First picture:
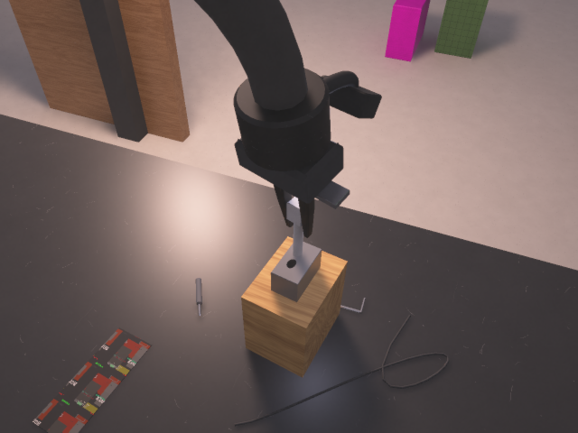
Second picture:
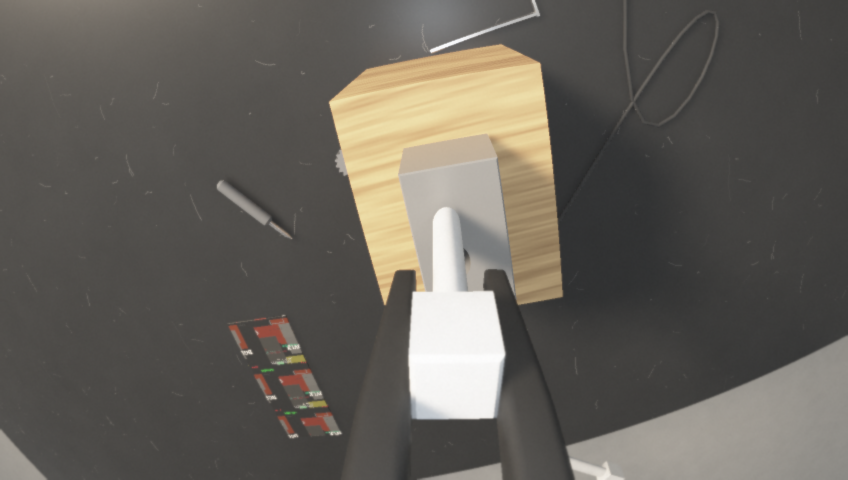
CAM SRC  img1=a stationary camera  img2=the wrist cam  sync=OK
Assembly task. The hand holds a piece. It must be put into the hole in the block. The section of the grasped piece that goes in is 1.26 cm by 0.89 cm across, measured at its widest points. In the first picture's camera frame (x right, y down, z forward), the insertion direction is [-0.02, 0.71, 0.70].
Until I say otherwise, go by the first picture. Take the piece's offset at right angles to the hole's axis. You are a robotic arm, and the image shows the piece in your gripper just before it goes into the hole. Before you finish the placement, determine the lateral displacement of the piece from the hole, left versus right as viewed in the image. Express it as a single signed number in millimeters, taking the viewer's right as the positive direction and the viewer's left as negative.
+6.1 mm

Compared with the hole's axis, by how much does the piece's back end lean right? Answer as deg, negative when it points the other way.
-0.1

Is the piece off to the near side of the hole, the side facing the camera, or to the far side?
far

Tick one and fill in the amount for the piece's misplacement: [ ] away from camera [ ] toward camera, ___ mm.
Away from camera, 14.0 mm

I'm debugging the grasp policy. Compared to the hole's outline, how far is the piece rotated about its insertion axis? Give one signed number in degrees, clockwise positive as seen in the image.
10.8°

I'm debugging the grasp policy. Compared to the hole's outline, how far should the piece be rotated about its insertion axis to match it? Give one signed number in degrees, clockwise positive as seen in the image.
-10.8°

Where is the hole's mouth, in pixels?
(291, 263)

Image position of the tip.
(297, 252)

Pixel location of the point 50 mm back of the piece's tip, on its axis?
(298, 220)

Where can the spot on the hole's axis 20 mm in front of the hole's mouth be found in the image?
(291, 251)

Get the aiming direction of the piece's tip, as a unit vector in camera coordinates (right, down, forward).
[-0.01, 0.71, 0.70]

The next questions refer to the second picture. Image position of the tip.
(446, 224)

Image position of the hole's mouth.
(456, 262)

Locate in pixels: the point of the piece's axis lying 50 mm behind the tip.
(451, 315)

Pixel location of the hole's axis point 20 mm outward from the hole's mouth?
(459, 294)

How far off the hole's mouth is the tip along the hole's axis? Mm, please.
1.5 mm

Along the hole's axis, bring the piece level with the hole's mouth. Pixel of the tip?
(446, 223)

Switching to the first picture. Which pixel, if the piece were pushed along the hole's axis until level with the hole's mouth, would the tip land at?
(297, 253)

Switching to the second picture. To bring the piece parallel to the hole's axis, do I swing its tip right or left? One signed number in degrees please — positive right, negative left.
0.0

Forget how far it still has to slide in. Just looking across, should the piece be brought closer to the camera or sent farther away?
farther away

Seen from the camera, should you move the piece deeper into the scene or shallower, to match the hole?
Deeper
